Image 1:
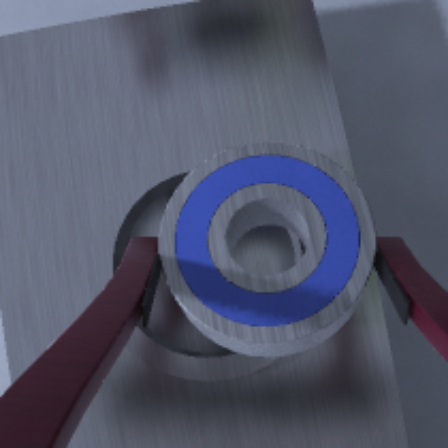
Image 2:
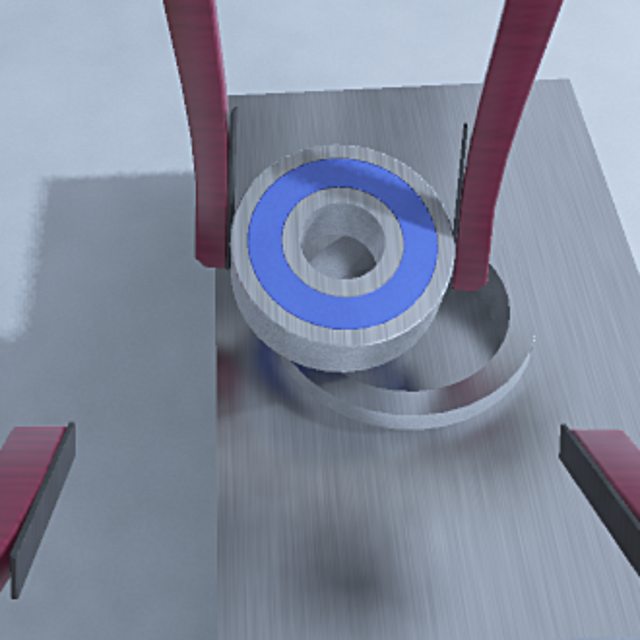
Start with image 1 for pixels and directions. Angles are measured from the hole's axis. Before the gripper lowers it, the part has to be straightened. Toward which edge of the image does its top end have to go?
Right

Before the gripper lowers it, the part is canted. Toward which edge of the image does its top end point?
Left

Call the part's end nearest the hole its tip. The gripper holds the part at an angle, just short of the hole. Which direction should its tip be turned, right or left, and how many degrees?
Left, 5 degrees

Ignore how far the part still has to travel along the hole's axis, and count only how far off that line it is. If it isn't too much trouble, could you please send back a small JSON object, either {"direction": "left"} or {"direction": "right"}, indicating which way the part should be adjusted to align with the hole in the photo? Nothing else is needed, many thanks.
{"direction": "left"}

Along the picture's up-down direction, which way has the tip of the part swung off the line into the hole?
Downward
